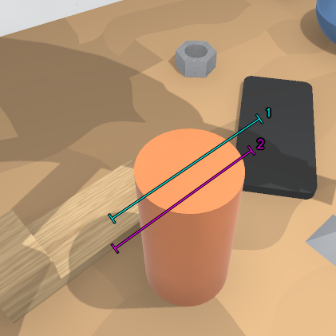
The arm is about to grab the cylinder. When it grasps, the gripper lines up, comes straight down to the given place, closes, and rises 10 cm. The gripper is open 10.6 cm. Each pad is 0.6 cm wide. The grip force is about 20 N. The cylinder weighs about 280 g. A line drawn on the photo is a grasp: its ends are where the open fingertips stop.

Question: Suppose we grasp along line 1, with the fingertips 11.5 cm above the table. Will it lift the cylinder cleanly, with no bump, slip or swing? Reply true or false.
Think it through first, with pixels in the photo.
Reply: Open fingertips: [112, 218] and [259, 118]
Way in: clear.
Between the pads: nothing. They close 0.3 cm short of it.
Answer: false
